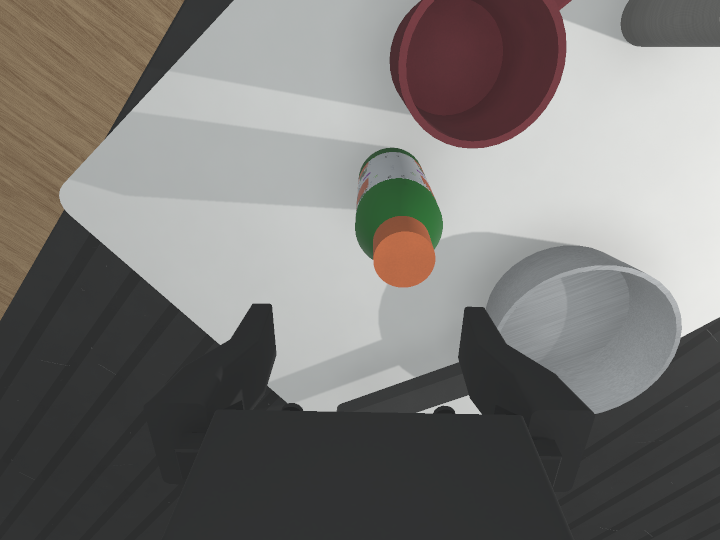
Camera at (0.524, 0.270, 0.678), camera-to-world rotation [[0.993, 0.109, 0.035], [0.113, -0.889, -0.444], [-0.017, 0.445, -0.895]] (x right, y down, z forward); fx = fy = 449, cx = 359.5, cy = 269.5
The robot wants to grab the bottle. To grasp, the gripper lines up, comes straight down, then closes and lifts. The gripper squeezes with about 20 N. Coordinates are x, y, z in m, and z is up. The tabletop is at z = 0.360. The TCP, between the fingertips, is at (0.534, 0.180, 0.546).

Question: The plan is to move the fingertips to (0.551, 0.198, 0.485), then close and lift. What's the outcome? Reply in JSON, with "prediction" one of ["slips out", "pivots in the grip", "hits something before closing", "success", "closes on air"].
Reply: {"prediction": "success"}
